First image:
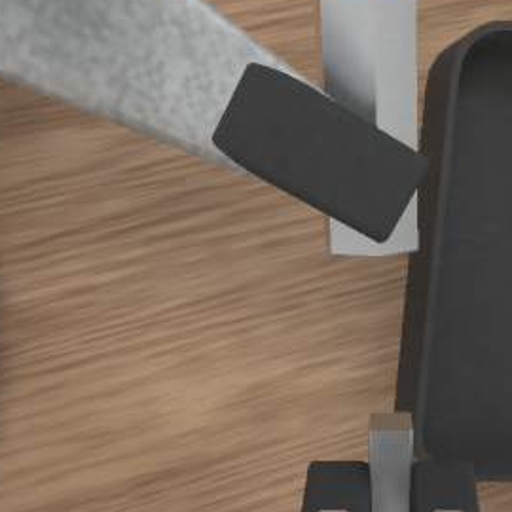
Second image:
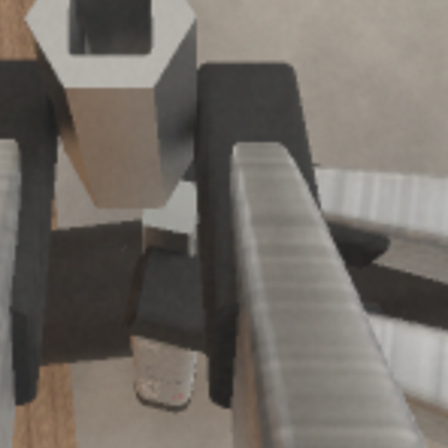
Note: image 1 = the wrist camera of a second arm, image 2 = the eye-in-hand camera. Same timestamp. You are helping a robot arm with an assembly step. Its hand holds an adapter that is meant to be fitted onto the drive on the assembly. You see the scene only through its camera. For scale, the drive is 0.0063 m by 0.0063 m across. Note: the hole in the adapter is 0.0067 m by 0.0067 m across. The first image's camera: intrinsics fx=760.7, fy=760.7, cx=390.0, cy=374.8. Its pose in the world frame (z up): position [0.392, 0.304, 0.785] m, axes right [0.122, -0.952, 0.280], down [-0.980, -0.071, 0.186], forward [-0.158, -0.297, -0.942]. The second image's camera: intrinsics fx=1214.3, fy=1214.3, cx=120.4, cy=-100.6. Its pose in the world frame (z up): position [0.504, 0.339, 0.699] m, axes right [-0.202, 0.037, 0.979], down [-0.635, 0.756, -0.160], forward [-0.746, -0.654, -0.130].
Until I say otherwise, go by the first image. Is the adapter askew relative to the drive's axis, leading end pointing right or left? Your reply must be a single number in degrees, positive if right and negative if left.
1
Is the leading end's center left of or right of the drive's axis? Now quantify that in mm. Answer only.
Left, 2.8 mm
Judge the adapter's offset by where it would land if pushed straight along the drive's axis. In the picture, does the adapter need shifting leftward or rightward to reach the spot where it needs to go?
It needs shifting rightward.
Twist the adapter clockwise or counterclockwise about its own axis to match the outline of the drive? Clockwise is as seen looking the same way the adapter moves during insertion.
Clockwise
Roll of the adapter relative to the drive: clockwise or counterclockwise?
Counterclockwise
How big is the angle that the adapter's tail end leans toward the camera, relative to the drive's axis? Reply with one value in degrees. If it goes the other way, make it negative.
-2
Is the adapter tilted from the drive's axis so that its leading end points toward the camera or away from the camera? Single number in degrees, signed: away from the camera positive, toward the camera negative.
-2
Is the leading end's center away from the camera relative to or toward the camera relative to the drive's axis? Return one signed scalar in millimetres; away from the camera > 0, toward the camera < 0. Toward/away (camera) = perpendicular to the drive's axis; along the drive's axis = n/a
4.1
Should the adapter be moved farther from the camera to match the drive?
No
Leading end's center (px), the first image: (370,249)
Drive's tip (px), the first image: (390,421)
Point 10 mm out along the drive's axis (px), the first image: (390,357)
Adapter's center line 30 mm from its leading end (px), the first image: (364,15)
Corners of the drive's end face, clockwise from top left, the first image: (369,412), (411,412), (412,430), (368,430)
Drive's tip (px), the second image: (171,204)
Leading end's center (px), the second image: (130,151)
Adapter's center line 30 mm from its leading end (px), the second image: (113,36)
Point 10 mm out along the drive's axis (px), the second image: (172,178)
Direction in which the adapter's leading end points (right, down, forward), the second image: [0.06, 0.50, 0.86]
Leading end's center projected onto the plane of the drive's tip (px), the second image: (134,219)
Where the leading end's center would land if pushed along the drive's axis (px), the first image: (372,410)
